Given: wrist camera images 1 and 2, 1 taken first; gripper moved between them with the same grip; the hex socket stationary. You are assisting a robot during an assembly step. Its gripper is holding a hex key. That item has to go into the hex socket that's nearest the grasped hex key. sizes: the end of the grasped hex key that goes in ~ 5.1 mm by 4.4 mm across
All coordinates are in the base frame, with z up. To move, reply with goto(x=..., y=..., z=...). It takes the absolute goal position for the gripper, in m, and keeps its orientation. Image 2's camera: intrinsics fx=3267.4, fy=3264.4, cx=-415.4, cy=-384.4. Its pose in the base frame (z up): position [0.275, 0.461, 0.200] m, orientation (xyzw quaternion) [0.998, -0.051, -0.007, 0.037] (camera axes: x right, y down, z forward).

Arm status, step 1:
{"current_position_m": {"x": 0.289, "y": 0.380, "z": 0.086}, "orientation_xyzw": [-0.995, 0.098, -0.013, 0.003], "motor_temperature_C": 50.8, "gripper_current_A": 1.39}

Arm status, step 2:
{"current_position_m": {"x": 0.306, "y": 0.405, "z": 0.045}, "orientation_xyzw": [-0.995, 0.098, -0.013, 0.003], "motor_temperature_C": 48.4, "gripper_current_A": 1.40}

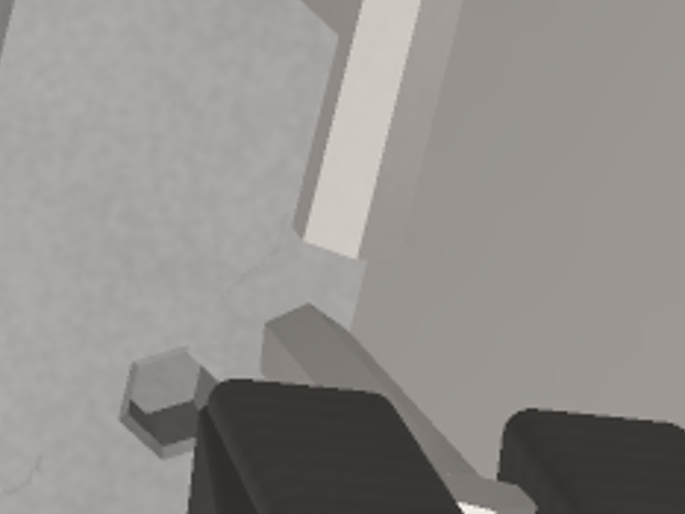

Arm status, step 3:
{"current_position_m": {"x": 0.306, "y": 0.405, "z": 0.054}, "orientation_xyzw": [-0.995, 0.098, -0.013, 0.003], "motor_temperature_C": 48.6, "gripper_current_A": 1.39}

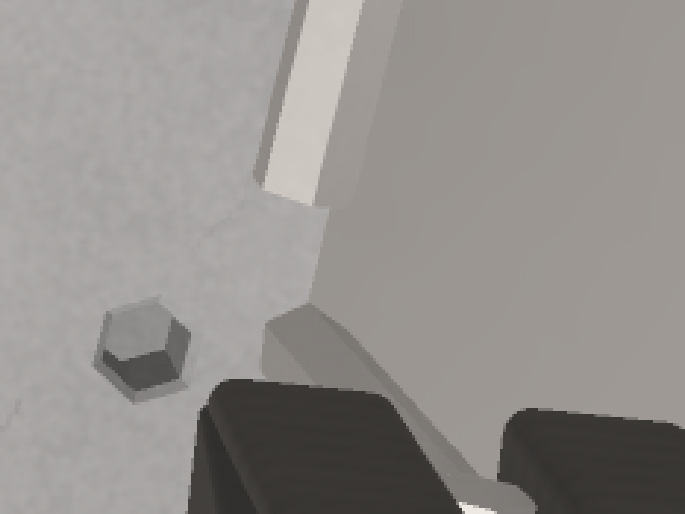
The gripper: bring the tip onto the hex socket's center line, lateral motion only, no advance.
goto(x=0.300, y=0.402, z=0.054)

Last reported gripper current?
1.39 A

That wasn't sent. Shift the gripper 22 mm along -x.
goto(x=0.284, y=0.405, z=0.054)
